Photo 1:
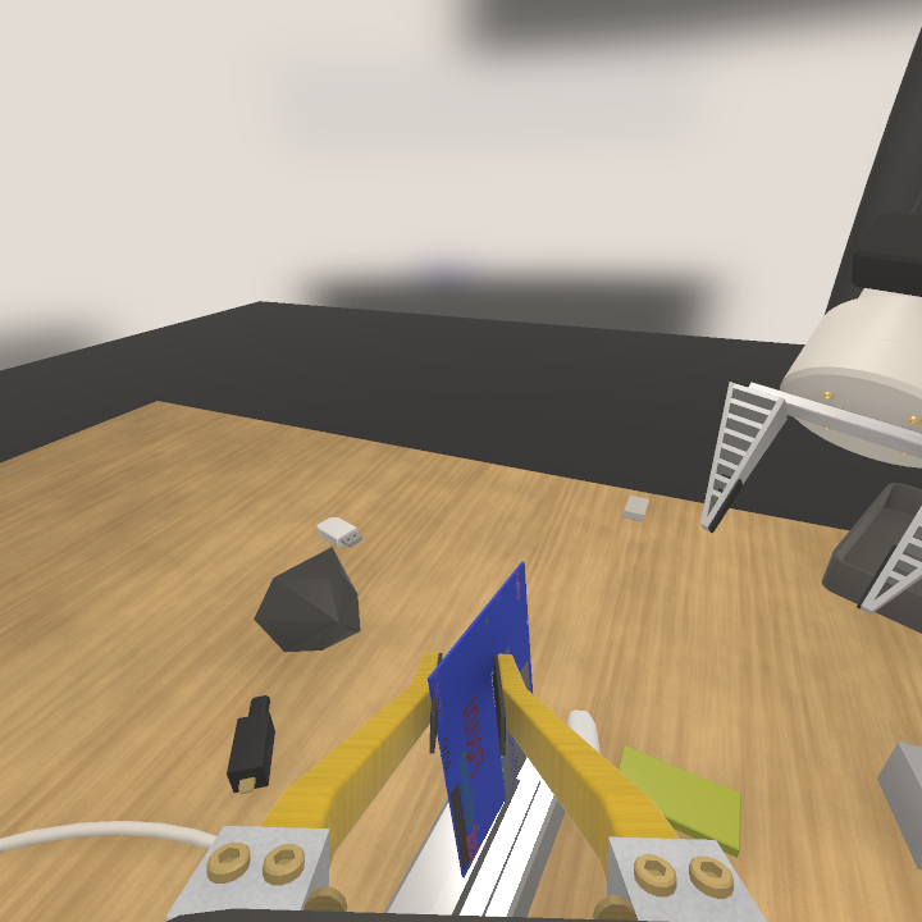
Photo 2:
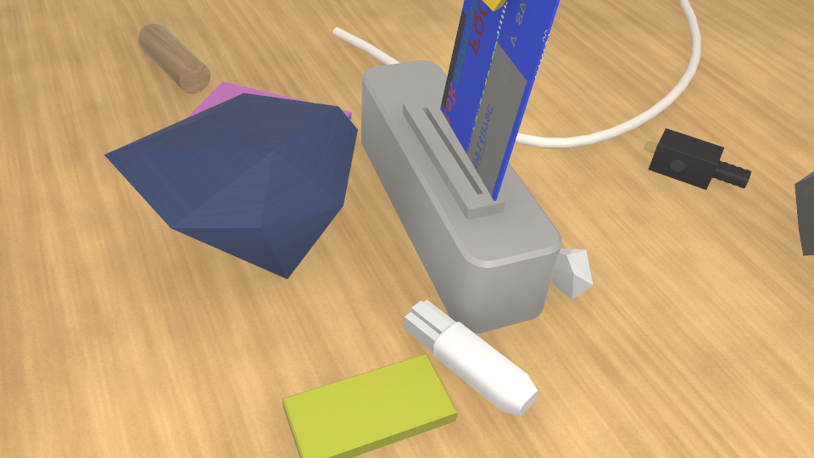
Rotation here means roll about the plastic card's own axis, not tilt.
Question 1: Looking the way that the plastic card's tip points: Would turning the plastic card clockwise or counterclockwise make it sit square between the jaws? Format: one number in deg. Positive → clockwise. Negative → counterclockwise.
-31
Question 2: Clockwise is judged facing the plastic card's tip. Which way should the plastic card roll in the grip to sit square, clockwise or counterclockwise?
clockwise
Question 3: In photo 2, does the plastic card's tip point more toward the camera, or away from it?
away
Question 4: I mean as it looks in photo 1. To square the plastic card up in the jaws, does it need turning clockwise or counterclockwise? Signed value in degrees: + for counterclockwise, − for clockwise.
31
